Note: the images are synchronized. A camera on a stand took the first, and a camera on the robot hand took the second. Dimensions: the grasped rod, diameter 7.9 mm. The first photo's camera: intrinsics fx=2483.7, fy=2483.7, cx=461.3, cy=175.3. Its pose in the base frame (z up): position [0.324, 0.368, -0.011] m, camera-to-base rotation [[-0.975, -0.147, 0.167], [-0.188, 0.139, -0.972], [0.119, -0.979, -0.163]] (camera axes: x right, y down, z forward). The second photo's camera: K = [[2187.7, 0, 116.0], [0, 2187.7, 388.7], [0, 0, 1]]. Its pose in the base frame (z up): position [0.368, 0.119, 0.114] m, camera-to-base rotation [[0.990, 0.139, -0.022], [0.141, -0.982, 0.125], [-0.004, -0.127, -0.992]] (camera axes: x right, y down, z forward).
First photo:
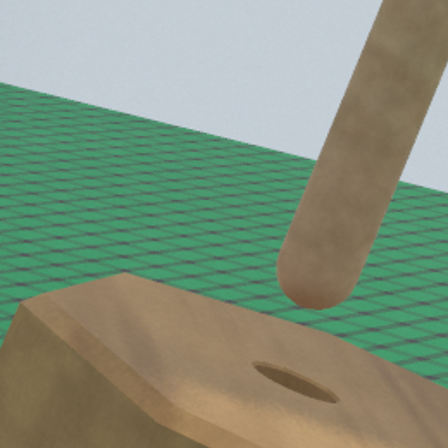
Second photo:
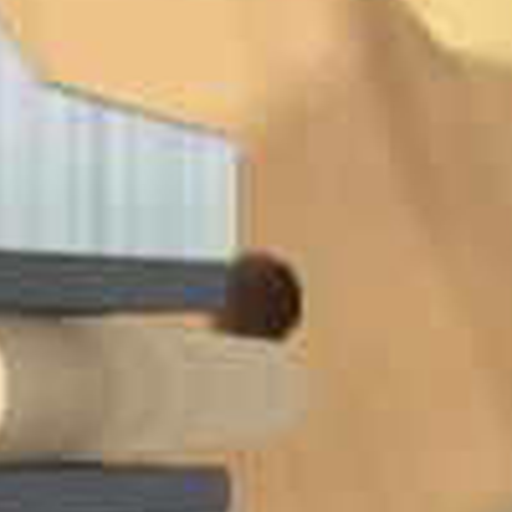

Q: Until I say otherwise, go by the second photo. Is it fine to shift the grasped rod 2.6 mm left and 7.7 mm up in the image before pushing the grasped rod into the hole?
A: No. Tilt the grasped rod's tail end 2° up in the image, pivoting on its tip. Then make that move, and guide it straight in.
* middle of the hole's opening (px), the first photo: [296, 382]
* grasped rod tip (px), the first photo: [302, 306]
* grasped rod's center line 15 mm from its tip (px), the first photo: [362, 159]
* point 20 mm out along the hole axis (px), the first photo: [383, 183]
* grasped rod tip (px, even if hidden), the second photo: [268, 389]
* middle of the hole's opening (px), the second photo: [253, 301]
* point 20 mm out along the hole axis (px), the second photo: [191, 279]
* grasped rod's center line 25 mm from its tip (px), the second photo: [197, 389]
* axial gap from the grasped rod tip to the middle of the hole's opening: 5.4 mm
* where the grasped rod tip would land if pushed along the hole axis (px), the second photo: [283, 391]
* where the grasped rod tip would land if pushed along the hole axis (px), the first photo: [279, 357]
